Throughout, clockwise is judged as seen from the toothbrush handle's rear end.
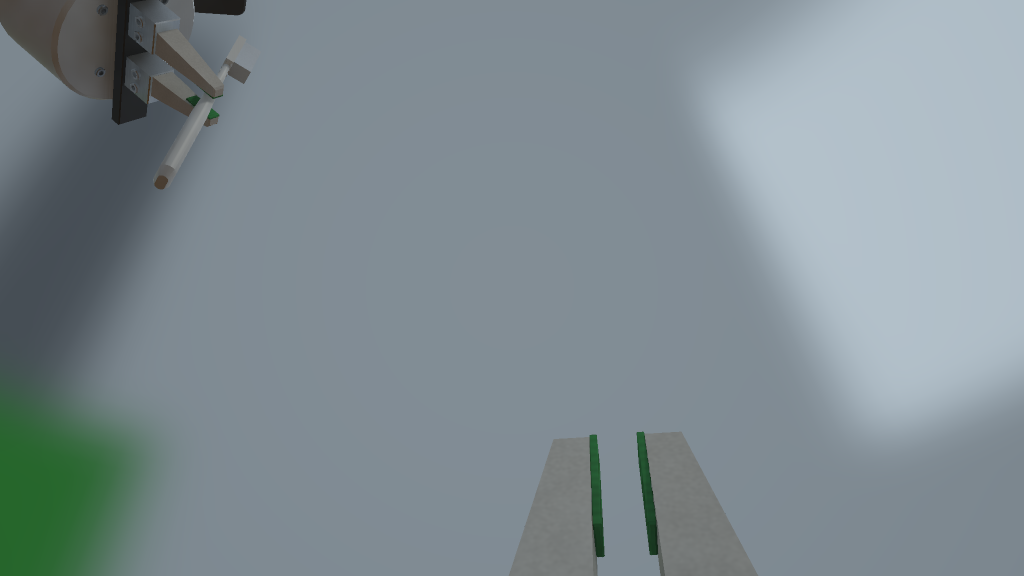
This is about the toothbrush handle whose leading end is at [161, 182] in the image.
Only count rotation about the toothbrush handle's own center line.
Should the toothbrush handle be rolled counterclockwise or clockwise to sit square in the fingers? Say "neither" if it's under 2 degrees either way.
clockwise
